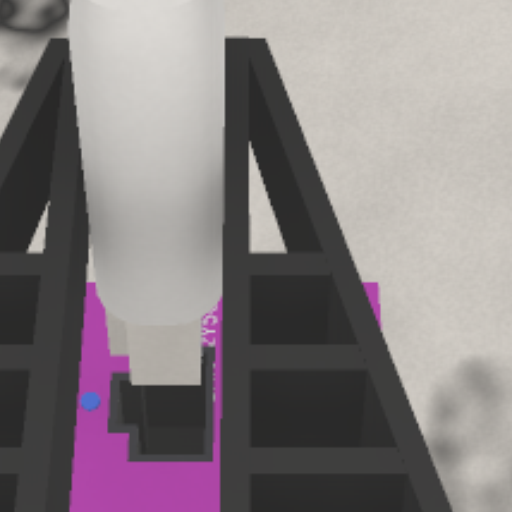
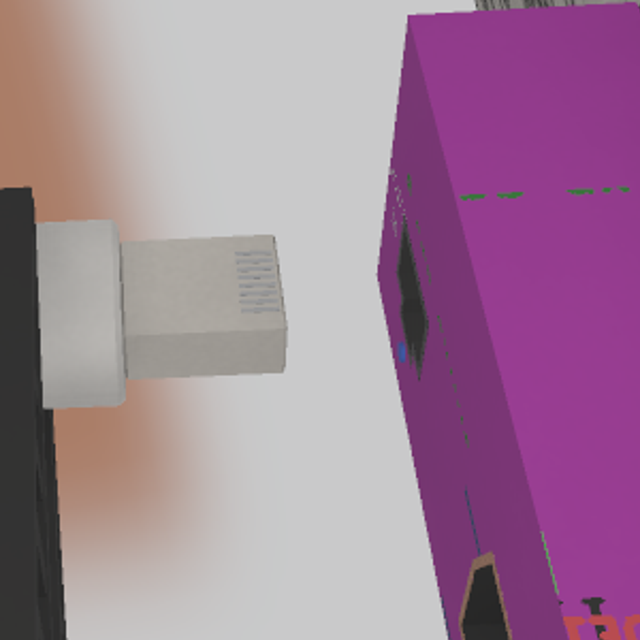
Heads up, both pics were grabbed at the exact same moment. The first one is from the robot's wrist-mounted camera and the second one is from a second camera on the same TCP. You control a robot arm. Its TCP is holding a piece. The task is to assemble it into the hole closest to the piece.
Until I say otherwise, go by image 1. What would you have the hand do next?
It's lined up and straight, so guide it straight in.
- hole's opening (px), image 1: (172, 402)
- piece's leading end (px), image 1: (168, 334)
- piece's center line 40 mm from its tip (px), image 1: (151, 57)
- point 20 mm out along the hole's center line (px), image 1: (165, 290)
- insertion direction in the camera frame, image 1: [0.00, 0.70, 0.72]
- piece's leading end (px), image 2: (280, 302)
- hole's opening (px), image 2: (411, 296)
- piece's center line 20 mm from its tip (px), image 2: (69, 312)
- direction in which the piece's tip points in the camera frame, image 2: [1.00, -0.05, -0.05]
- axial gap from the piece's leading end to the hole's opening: 12.4 mm
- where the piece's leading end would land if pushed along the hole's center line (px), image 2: (411, 296)
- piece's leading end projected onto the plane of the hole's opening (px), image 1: (171, 401)
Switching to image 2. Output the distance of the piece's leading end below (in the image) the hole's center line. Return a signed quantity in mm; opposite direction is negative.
0.0
